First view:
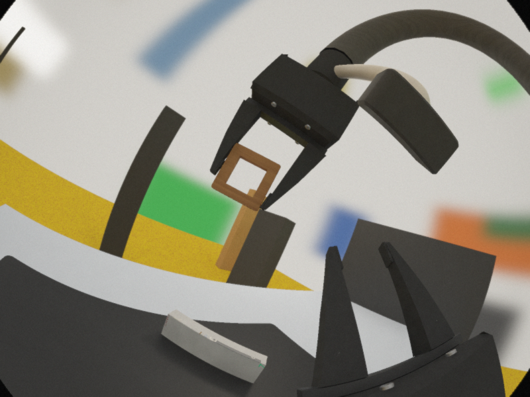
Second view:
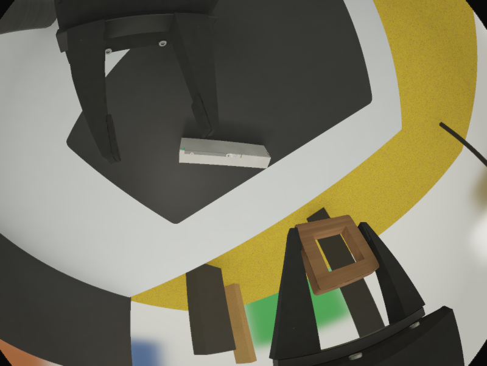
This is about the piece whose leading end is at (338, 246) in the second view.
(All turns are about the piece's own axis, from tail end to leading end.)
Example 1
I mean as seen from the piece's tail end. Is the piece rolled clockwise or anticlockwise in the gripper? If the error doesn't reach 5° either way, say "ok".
Clockwise
